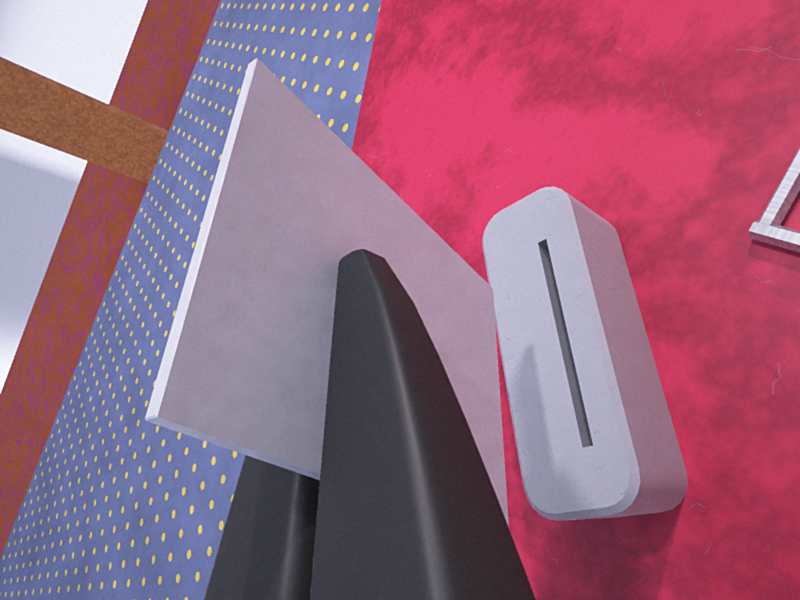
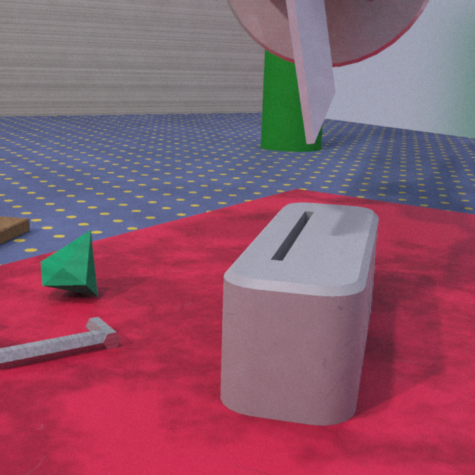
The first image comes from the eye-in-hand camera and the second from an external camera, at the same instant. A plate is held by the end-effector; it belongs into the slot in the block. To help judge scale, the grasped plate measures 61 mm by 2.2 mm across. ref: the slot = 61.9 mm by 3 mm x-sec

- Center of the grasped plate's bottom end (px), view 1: [496, 400]
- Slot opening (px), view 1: [563, 335]
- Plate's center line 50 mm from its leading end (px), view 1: [359, 303]
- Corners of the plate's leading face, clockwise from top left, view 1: [486, 293], [493, 290], [510, 538], [500, 539]
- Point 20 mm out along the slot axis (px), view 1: [523, 320]
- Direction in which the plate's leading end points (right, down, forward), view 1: [0.59, 0.45, 0.67]
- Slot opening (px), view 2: [295, 232]
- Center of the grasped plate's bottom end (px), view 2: [322, 115]
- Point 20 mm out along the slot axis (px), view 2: [298, 164]
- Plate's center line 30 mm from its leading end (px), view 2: [309, 15]
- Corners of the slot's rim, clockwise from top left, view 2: [305, 211], [314, 211], [282, 260], [270, 259]
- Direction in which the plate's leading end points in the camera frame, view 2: [0.18, 0.91, 0.38]
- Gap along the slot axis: 32.5 mm
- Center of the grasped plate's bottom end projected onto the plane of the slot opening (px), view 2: [316, 218]
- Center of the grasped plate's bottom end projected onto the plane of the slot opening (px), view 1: [567, 413]
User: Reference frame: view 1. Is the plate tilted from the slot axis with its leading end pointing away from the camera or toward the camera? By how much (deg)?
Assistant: Away, 3°
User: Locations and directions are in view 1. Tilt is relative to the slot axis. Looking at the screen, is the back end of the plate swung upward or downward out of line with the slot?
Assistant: upward
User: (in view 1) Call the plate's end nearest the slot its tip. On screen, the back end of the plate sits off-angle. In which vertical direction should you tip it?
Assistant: Down
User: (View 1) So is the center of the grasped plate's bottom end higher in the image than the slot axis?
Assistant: No
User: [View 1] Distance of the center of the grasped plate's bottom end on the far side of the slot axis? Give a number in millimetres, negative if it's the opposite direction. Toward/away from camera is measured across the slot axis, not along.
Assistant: -7.6
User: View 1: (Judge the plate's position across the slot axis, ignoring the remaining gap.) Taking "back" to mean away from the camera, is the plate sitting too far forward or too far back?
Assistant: too far forward
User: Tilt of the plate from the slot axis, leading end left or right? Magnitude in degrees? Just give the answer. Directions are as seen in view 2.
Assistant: Right, 11°
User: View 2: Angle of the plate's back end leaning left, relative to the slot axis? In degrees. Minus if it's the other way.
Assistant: +11
